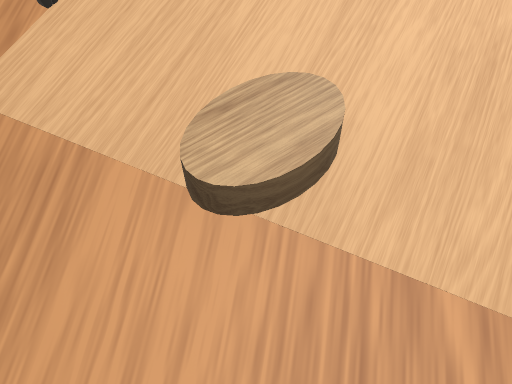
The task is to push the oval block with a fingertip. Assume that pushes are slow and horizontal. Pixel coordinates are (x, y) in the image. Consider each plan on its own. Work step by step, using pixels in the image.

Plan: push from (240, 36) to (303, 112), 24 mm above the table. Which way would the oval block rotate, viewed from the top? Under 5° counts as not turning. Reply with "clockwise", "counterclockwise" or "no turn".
Center of mass: (264, 142)
Looking along the push, its line passes 26 mm left of the center of mass.
Pushing on the left turns it clockwise.
Answer: clockwise

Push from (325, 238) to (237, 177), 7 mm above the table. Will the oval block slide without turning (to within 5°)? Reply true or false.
Center of mass: (264, 142)
Looking along the push, its line passes 24 mm left of the center of mass.
Pushing on the left turns it clockwise.
Answer: false

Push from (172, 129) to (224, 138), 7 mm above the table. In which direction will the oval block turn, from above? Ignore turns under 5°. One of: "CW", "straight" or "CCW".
Center of mass: (264, 142)
Looking along the push, its line passes 3 mm left of the center of mass.
That leaves almost no lever to turn it.
Answer: straight

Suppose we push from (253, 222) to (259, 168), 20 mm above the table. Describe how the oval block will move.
Center of mass: (264, 142)
Looking along the push, its line passes 1 mm left of the center of mass.
That leaves almost no lever to turn it.
Answer: It slides along with almost no turn.

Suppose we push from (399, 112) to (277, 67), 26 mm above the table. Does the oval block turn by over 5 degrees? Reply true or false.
Center of mass: (264, 142)
Looking along the push, its line passes 45 mm right of the center of mass.
Pushing on the right turns it counterclockwise.
Answer: true
